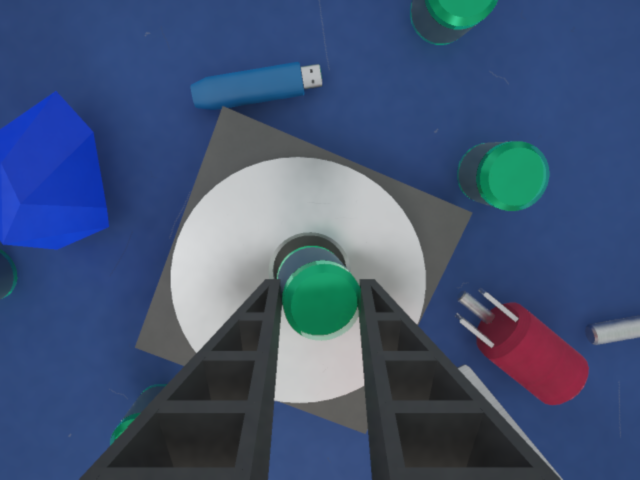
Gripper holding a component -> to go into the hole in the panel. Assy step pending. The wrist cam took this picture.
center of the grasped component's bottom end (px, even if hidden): [310, 277]
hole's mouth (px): [309, 272]
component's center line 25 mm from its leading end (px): [322, 300]
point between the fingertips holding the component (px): [320, 293]
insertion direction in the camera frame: [-0.01, -0.19, 0.98]
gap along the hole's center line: 3 mm
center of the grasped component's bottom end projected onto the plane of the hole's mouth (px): [310, 275]
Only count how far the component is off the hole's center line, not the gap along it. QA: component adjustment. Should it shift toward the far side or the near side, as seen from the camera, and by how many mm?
Near side, 1 mm
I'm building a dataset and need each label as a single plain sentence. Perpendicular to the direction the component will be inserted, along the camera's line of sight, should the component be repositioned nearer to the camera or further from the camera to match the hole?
It should be repositioned nearer to the camera.
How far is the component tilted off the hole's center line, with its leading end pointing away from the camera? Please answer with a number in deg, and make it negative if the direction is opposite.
+1
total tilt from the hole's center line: 9°
